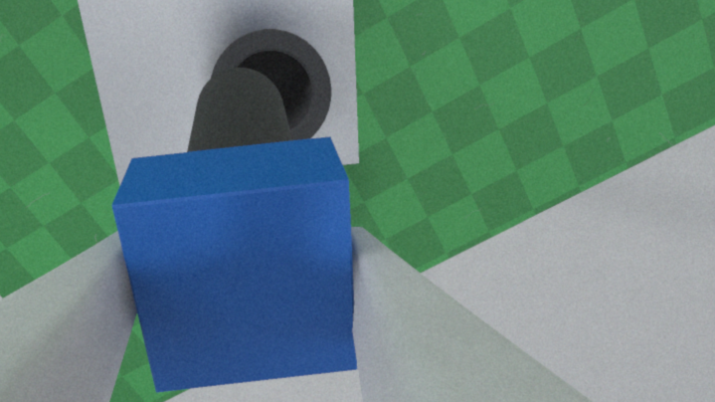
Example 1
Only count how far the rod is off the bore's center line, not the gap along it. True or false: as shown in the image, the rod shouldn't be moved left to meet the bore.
True
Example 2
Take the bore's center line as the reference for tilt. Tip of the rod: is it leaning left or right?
Left.
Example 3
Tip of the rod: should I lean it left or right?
Right.
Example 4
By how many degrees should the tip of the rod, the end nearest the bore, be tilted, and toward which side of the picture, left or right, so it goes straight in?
2° to the right
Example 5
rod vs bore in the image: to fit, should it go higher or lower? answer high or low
low
